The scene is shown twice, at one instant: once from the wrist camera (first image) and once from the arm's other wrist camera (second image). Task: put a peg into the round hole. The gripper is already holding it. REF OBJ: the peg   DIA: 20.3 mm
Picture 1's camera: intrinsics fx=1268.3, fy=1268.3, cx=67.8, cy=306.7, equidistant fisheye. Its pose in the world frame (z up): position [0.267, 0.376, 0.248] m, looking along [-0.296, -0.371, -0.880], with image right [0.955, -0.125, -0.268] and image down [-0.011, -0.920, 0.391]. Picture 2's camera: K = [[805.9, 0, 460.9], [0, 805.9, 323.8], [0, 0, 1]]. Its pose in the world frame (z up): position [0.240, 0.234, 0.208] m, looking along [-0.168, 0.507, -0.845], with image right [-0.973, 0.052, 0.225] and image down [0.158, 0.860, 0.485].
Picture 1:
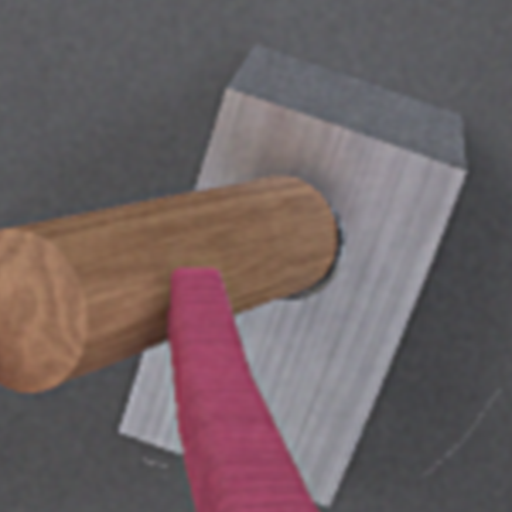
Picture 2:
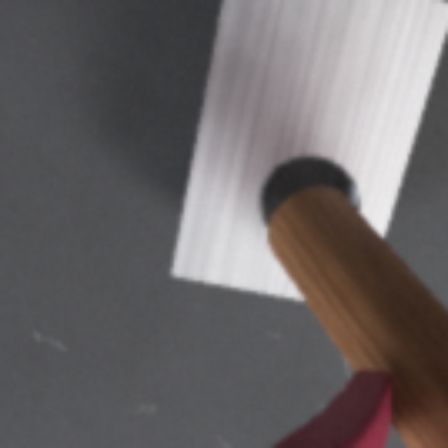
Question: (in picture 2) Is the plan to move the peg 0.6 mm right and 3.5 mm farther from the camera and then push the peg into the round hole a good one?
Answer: No. That move goes the wrong way. Swing the peg's back end 17 deg left and 13 deg closer to the camera, pivoting on its tip. Move the peg 0.6 mm right and 3.5 mm closer to the camera. Then push it straight in.
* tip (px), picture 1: [282, 234]
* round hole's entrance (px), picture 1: [284, 242]
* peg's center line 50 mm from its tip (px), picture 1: [130, 278]
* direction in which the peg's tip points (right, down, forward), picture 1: [0.57, -0.17, 0.81]
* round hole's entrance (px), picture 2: [310, 204]
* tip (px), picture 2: [312, 228]
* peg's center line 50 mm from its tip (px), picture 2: [424, 371]
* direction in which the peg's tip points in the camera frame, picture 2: [-0.52, -0.58, 0.63]
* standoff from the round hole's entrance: 5.2 mm
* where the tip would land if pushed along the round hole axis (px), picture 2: [310, 219]
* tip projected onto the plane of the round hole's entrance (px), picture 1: [286, 224]
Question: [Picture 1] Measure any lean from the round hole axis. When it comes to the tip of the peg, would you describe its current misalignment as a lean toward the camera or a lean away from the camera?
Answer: Away
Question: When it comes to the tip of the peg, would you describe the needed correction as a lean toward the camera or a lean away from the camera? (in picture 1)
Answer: Toward
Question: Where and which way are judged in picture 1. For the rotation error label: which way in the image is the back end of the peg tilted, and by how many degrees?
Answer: Left, 21°
